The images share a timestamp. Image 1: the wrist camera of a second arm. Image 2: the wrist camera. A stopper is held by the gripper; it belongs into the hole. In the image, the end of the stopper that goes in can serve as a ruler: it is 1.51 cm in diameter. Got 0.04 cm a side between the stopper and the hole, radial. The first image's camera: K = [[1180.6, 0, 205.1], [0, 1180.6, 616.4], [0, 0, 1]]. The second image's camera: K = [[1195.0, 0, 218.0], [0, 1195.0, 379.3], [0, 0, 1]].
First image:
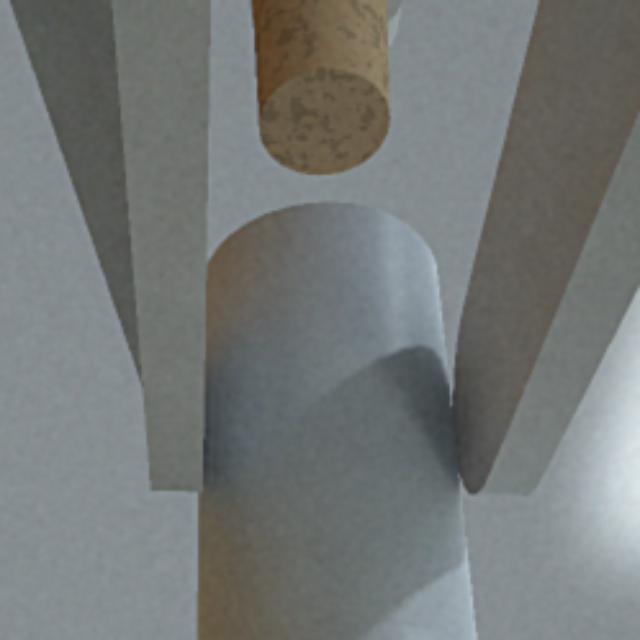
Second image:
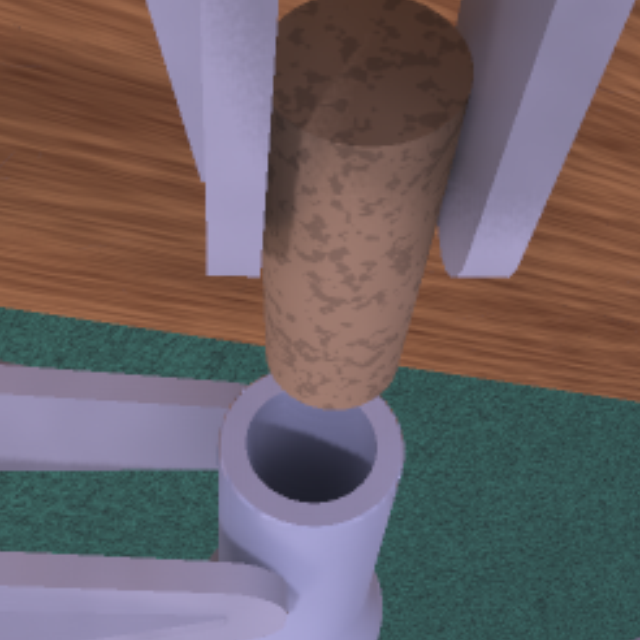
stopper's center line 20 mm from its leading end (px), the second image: (346, 233)
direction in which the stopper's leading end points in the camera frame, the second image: [0.02, 0.51, 0.86]
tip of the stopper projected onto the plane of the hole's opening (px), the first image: (333, 293)
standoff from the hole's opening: 0.0232 m
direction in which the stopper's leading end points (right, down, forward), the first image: [-0.01, 0.90, -0.44]
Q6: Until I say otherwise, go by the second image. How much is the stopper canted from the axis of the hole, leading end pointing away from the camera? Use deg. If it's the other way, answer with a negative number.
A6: 1
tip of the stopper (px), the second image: (332, 351)
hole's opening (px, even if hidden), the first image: (318, 288)
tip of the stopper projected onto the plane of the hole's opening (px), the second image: (317, 454)
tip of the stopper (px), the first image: (324, 125)
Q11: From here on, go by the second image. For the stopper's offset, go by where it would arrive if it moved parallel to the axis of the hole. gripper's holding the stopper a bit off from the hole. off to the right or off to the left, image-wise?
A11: to the right
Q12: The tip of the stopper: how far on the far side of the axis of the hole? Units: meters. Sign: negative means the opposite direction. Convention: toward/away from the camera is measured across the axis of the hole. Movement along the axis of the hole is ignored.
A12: -0.0014
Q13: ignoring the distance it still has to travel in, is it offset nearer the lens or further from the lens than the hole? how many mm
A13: nearer the lens, 1.4 mm
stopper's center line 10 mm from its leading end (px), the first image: (321, 59)
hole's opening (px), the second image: (311, 443)
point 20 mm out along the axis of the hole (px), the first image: (311, 141)
